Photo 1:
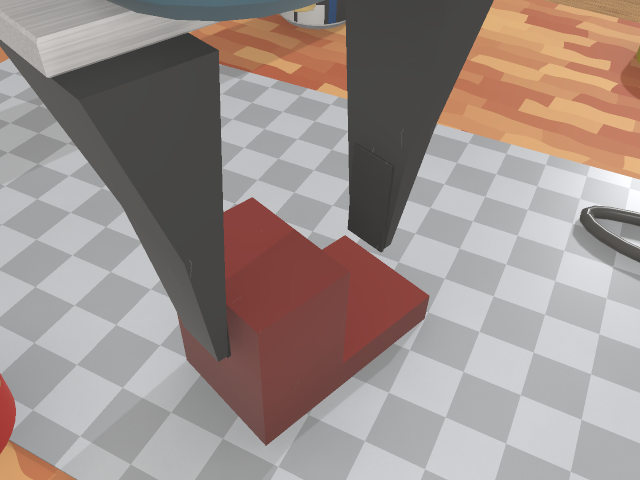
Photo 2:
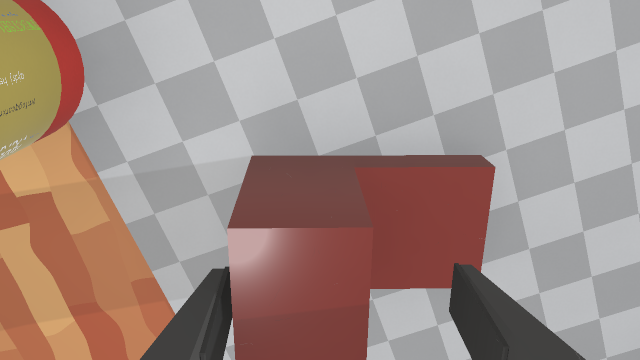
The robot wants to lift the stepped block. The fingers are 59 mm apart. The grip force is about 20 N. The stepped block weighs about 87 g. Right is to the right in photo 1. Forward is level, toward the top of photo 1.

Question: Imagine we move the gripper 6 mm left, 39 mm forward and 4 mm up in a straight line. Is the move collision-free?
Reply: No.
